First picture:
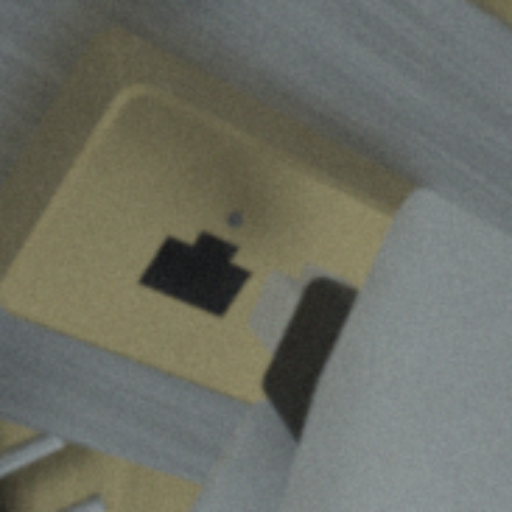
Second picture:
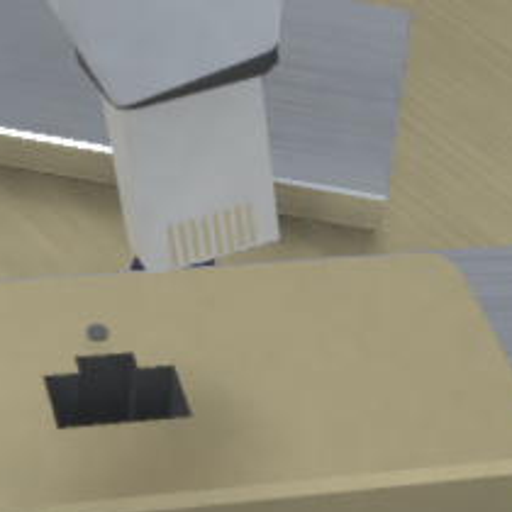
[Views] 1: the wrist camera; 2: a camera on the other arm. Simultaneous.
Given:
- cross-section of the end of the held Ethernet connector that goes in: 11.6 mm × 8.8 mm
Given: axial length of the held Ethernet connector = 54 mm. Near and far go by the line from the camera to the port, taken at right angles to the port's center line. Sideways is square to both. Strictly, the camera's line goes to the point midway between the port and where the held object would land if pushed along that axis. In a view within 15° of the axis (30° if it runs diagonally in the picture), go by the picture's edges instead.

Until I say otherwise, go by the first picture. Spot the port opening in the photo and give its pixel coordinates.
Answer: (195, 277)
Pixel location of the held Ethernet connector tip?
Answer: (305, 314)
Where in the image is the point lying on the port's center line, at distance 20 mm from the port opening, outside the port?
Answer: (238, 376)
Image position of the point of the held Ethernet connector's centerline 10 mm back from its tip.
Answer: (329, 340)
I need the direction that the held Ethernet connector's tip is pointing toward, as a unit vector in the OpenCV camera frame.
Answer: [-0.25, -0.17, 0.95]
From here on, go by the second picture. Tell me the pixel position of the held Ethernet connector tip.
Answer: (203, 244)
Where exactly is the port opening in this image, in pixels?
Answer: (117, 396)
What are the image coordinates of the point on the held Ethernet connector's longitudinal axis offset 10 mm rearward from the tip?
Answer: (186, 130)
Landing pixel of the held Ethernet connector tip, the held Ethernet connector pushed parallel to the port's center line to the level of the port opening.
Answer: (191, 347)
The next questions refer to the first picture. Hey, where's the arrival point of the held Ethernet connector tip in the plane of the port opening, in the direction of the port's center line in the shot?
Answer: (277, 264)
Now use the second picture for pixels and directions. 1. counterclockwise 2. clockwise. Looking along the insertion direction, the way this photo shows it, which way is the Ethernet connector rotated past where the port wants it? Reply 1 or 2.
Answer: 1
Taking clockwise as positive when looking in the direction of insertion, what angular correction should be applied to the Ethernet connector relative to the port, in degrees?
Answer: 3.9°
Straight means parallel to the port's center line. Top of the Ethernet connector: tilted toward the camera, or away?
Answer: Away
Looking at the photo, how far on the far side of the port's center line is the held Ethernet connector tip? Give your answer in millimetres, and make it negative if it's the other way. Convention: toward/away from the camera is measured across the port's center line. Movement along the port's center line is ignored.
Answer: 8
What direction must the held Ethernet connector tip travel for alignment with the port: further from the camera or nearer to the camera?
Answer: nearer
